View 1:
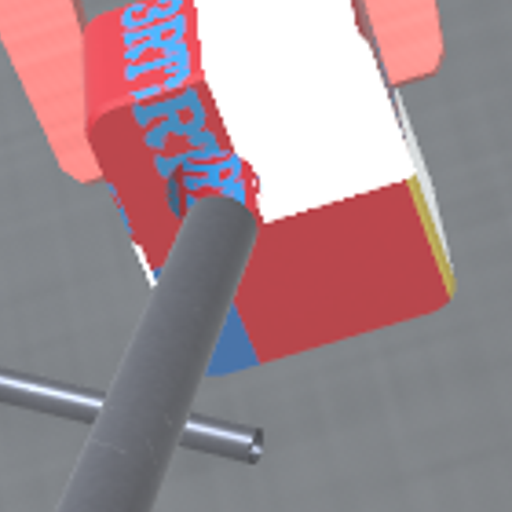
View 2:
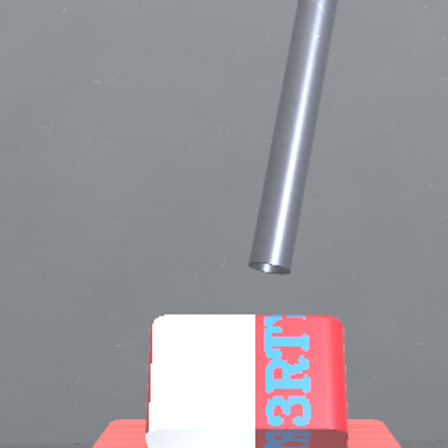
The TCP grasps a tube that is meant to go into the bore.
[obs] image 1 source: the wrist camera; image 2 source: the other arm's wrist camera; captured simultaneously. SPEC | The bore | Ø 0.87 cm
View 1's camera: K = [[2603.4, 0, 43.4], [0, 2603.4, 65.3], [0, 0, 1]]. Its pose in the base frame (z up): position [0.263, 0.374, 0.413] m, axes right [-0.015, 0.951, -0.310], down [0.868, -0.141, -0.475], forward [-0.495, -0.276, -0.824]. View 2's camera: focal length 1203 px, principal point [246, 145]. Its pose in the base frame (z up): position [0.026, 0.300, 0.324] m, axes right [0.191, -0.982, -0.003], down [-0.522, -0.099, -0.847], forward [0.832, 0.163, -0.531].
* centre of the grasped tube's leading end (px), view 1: [220, 228]
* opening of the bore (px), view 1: [213, 190]
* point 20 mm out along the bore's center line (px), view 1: [228, 324]
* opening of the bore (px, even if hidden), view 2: [277, 347]
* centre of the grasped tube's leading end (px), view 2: [269, 268]
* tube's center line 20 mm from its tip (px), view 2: [292, 140]
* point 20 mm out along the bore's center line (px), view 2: [275, 223]
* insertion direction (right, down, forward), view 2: [0.00, 0.86, -0.52]
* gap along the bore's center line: 10.9 mm
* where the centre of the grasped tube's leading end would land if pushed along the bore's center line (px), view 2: [270, 338]
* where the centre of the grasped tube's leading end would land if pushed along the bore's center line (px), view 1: [212, 158]
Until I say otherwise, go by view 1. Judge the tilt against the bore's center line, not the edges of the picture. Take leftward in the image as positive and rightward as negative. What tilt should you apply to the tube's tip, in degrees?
13°
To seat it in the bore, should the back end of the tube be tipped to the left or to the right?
right
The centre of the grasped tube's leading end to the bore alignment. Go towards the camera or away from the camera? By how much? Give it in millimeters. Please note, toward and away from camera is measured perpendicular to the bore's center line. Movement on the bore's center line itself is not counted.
3.5 mm away
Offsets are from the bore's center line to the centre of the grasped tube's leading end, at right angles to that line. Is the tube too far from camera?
No
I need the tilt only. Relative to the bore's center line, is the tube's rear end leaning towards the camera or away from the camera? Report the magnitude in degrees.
10° towards
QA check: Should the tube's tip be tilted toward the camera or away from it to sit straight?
The tip should be tilted 10° toward the camera.
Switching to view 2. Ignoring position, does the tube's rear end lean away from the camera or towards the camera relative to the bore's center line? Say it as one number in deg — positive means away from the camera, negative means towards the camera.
-13
